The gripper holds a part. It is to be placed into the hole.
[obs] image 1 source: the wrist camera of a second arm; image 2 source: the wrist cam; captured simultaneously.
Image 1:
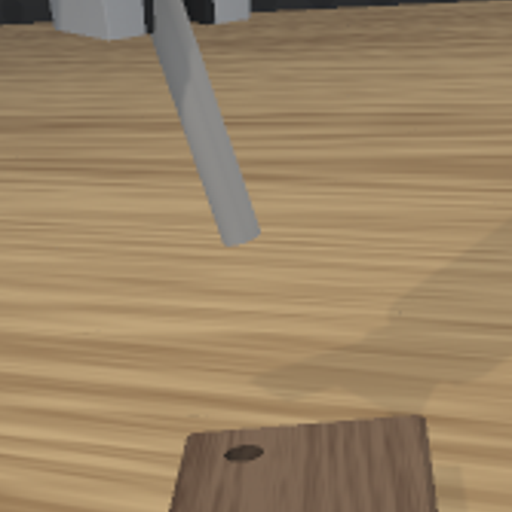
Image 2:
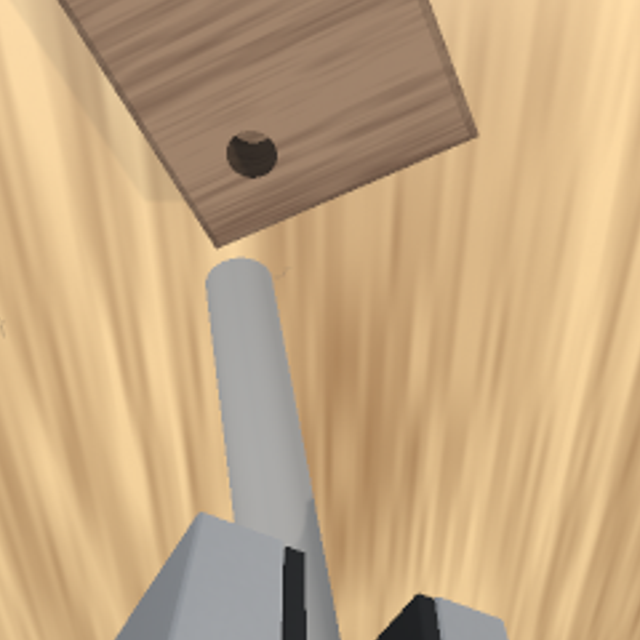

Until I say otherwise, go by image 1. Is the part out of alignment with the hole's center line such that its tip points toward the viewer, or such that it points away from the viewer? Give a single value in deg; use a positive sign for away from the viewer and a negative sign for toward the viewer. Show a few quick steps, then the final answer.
If it were straight, the part would be seen about 74° from end-on
It's seen about 73° from end-on
Its rear end leans 74 - 73 = 1° toward the viewer, so its tip points away from the viewer
So: 1

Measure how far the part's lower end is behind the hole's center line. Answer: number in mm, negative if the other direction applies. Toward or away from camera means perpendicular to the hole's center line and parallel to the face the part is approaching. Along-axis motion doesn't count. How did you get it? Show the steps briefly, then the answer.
Image 1: tip at [242, 237], hole at [244, 453]
Image 2: tip at [239, 283], hole at [251, 154]
Let g be the gap along the axis, d the offset away from image 1's camera, and s the offset to the right in image 1
s ≈ 5.0 mm
In image 1 it looks 40.2 mm out along the axis: 0.91 g + 0.41 d = 40.2
In image 2 it looks -1.1 mm across the axis (right is positive): -0.82 d - 0.58 s = -1.1
Solving: g = 45.2 mm, d = -2.2 mm
So: -2.2

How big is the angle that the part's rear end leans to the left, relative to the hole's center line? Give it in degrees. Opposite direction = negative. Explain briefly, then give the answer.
Tip at [242, 237]
30 mm back along its center line: [191, 90]
If it were straight, that would be at [222, 83]
The difference has a component of 31.5 px to the left
At about 5.43 px/mm, that's 31.5 / 5.43 = 5.8 mm
Its rear end leans asin(5.8 / 30) = 11° that way, so its tip points to the right
So: 11

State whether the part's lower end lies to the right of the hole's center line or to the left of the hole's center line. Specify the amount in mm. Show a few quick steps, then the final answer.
Tip at [242, 237], hole at [244, 453]
Gap along the axis ≈ 45.1 mm
Pushed straight in, it lands at [269, 454]
Its miss has a component of 25.6 px to the right
Scale that way ≈ 5.06 px/mm
Offset = 25.6 / 5.06 = 5.1 mm
So: 5.1 mm right
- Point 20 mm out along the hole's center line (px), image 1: [231, 359]
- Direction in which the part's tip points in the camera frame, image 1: [0.32, 0.91, 0.26]
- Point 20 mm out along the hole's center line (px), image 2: [250, 218]
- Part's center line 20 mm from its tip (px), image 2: [259, 416]
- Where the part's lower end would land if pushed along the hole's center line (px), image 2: [244, 121]

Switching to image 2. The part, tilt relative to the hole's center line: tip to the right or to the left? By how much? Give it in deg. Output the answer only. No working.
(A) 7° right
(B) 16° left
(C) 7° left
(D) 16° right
C

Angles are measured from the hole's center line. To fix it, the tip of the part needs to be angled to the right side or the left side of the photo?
It needs to be angled to the right side.

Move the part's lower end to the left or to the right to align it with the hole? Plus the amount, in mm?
1.2 mm right
